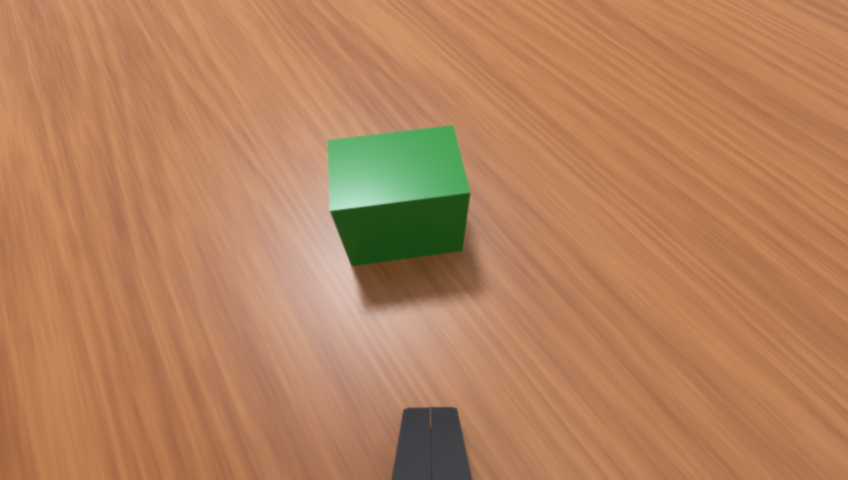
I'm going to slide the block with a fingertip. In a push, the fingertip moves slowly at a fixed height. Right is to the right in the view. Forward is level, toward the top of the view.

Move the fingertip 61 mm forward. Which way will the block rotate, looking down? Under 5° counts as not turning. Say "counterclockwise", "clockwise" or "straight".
counterclockwise
